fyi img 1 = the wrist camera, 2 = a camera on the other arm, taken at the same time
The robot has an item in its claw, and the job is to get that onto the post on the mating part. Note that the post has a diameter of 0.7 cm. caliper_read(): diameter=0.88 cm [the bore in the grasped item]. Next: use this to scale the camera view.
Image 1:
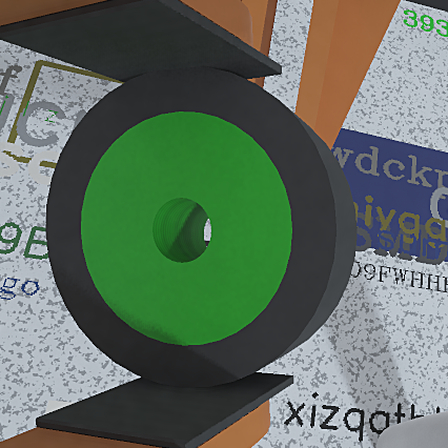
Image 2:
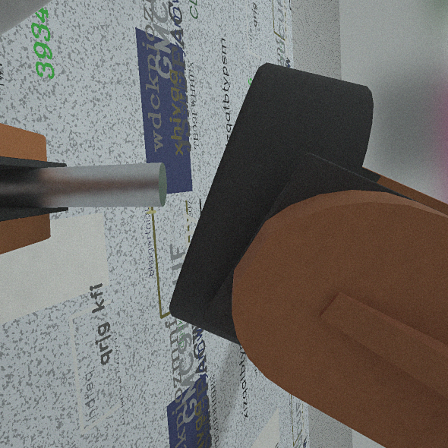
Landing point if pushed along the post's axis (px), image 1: [232, 234]

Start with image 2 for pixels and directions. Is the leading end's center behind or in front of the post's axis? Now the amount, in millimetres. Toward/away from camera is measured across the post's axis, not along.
Behind, 7.6 mm

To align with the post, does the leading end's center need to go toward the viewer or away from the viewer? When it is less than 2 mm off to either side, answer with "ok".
Toward
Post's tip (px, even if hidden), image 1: [251, 194]
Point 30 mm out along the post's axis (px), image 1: [234, 176]
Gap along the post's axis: 7.3 mm
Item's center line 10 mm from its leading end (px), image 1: [197, 231]

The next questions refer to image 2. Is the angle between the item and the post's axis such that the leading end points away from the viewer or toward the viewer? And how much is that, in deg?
Toward, 1°

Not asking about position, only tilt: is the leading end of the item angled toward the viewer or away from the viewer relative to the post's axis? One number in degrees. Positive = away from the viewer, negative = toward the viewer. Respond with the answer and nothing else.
-1

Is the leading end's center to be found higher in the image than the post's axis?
No

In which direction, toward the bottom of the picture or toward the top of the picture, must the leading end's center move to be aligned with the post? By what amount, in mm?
Up, 1.9 mm
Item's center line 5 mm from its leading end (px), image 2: [240, 205]
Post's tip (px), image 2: [162, 184]
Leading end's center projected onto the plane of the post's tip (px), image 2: [171, 196]
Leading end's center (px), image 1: [228, 234]
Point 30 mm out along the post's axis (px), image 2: [383, 179]

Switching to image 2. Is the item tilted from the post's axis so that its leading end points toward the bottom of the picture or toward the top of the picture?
Up

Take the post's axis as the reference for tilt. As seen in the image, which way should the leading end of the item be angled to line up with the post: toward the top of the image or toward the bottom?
bottom
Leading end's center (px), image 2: [212, 195]
